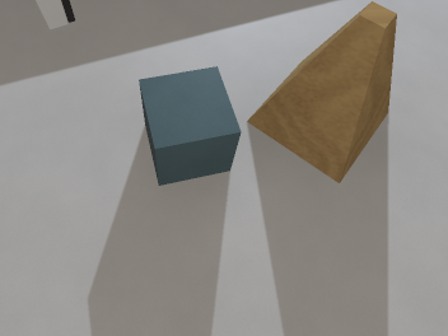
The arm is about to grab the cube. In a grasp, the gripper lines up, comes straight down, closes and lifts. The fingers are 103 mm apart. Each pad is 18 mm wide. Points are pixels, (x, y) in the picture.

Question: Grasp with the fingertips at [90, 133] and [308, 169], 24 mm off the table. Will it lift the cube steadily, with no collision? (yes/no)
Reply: yes
